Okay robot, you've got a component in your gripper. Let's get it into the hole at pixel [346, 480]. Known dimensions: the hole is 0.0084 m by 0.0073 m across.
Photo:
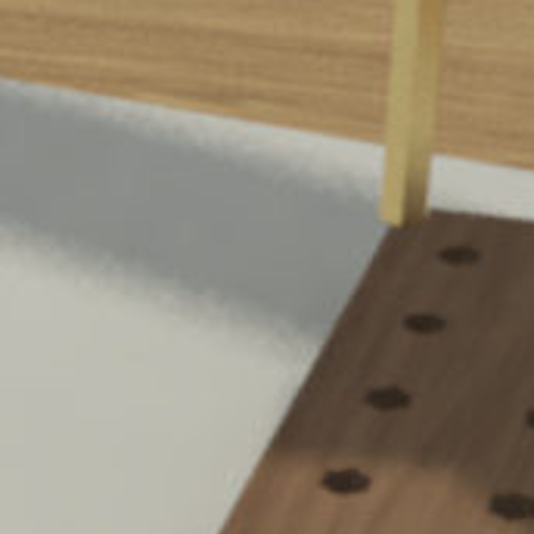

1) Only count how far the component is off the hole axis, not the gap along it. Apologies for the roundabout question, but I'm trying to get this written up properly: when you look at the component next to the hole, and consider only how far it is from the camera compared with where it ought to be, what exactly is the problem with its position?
It's too far from the camera

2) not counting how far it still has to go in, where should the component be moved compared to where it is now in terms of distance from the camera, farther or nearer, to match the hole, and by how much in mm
nearer, 35.7 mm

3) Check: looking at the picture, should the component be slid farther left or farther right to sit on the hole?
Farther left
